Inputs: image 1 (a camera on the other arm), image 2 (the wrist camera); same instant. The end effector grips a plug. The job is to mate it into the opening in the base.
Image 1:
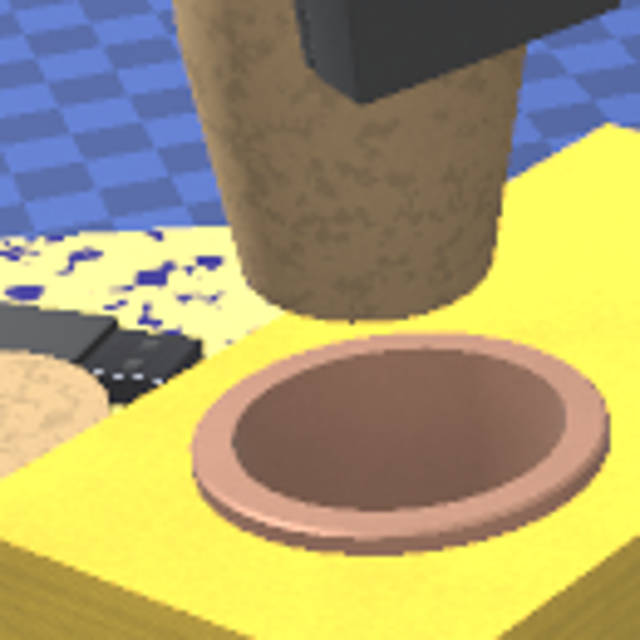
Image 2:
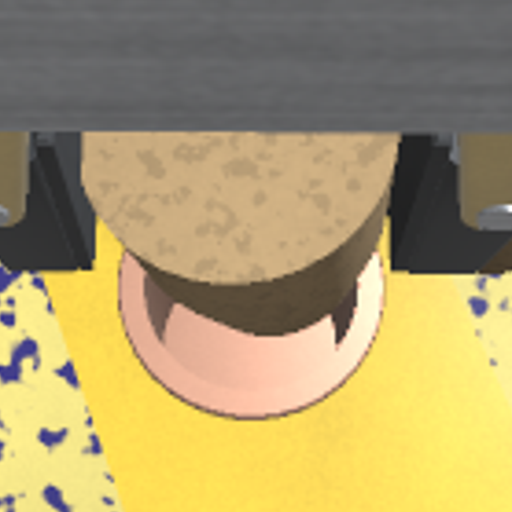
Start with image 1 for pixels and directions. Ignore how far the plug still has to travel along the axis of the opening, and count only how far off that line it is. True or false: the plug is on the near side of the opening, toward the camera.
False
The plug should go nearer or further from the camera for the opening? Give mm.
Nearer, 2 mm.
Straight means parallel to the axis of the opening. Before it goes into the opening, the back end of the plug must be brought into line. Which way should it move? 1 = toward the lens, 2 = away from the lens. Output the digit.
2
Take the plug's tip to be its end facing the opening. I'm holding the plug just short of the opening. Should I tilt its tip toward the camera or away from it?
Toward the camera.
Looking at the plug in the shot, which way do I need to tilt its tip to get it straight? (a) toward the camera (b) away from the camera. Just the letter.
a
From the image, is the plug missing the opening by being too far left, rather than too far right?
Yes
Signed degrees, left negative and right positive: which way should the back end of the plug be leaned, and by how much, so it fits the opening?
-2°
